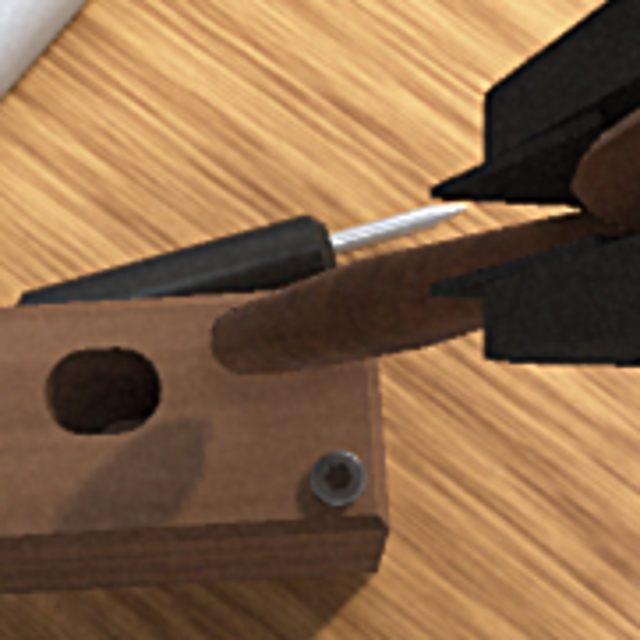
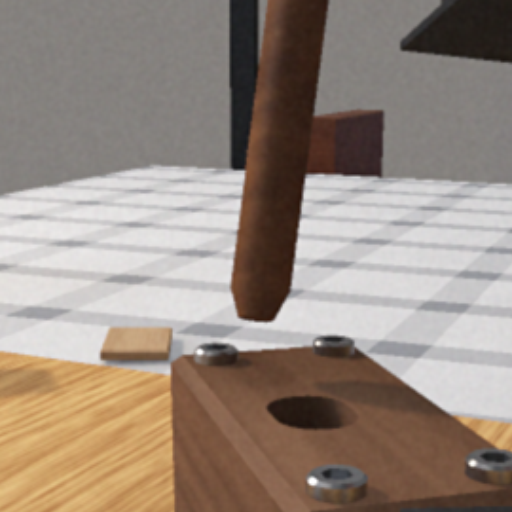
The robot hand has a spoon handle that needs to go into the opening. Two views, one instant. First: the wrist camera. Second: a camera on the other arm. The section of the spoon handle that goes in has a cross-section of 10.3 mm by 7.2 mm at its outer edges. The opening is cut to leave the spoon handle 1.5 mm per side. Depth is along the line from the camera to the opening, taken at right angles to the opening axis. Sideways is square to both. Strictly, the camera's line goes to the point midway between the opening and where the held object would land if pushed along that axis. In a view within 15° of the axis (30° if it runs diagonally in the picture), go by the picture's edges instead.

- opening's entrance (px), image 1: (102, 391)
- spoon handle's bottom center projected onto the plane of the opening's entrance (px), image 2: (256, 375)
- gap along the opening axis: 7.6 mm
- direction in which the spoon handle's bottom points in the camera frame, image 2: [-0.13, 0.99, -0.02]
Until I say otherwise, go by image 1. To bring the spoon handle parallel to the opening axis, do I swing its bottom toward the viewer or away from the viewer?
toward
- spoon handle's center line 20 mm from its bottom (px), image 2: (275, 168)
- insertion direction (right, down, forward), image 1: [0.01, 0.21, 0.98]
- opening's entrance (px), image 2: (312, 412)
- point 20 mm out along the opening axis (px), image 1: (72, 340)
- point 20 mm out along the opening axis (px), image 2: (314, 245)
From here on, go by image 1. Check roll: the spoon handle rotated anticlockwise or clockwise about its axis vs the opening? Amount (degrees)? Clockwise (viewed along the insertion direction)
1° clockwise
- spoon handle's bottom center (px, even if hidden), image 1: (248, 343)
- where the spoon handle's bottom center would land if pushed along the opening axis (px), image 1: (251, 362)
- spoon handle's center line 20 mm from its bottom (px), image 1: (302, 328)
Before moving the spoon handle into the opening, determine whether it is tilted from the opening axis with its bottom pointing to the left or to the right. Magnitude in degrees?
12° left
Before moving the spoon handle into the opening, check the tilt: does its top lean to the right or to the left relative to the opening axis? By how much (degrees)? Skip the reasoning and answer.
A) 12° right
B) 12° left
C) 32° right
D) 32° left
A
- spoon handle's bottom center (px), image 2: (256, 319)
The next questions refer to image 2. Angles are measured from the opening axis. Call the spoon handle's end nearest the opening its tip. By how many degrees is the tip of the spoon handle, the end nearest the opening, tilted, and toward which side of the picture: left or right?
7° to the left
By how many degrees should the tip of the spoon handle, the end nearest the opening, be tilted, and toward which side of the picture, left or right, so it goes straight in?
7° to the right
